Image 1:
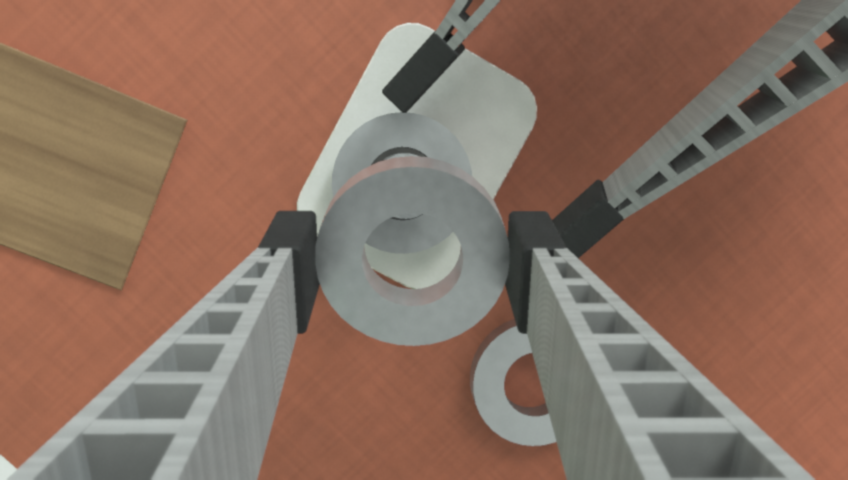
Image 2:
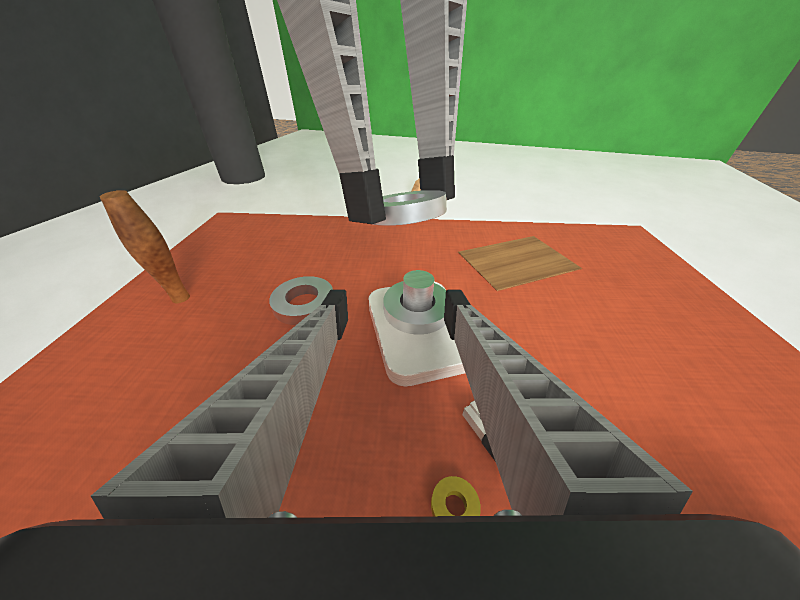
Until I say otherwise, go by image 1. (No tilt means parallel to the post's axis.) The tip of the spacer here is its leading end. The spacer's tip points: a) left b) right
b
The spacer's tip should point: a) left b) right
a
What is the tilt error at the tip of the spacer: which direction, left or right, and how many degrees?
Right, 4°
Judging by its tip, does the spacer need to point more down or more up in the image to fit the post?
down
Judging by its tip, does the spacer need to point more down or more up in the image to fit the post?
down
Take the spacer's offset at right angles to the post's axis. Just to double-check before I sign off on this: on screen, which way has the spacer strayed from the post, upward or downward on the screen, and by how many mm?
Downward, 12.4 mm
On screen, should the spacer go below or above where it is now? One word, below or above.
above
